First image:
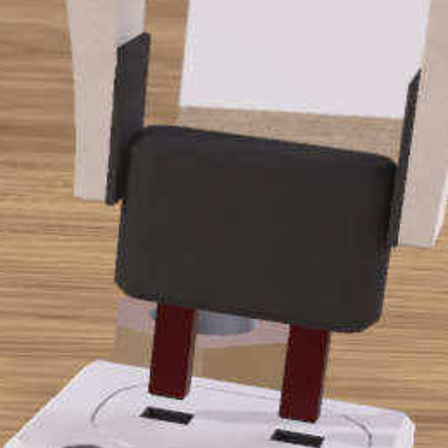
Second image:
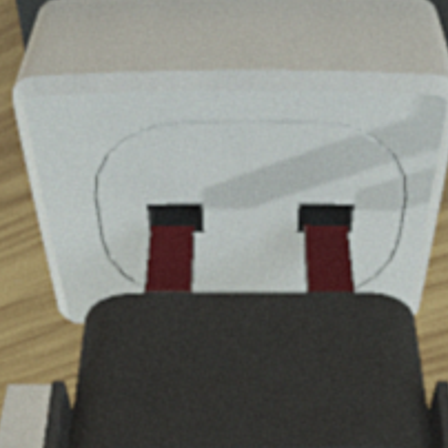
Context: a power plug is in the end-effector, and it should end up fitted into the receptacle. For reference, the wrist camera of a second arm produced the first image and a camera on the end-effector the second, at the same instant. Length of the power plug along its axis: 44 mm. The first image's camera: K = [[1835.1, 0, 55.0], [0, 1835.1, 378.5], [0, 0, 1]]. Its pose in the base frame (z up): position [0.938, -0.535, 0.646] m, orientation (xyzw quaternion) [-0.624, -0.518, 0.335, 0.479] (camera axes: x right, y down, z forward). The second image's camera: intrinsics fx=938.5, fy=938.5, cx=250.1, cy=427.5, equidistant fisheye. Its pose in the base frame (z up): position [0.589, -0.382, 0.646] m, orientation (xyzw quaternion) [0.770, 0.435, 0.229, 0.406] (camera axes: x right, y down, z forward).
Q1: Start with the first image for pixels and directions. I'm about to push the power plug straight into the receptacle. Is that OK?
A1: Yes. It's lined up and straight, so push it straight in.
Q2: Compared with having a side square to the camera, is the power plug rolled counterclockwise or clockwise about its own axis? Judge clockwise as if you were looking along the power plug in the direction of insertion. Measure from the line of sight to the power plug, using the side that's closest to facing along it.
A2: clockwise
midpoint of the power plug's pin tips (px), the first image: (233, 406)
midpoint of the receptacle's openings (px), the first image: (231, 427)
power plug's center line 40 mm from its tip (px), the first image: (262, 168)
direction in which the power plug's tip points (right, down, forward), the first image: [-0.08, 0.94, 0.32]
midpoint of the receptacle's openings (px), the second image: (250, 217)
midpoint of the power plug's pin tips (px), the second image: (249, 233)
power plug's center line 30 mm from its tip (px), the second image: (250, 401)
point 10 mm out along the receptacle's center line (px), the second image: (250, 266)
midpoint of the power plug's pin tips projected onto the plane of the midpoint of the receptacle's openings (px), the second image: (249, 216)
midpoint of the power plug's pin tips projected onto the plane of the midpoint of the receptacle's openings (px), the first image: (230, 426)
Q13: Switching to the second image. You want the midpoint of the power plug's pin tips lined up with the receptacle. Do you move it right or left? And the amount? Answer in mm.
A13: right, 0.2 mm
